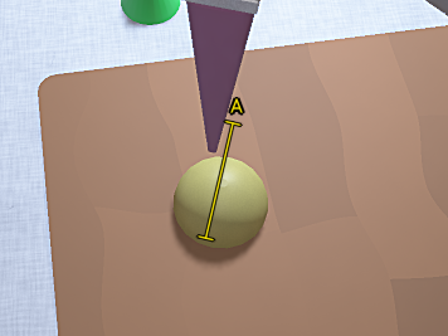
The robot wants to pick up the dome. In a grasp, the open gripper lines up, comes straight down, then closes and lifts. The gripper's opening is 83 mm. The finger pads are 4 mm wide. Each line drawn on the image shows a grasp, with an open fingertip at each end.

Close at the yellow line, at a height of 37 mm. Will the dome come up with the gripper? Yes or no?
No
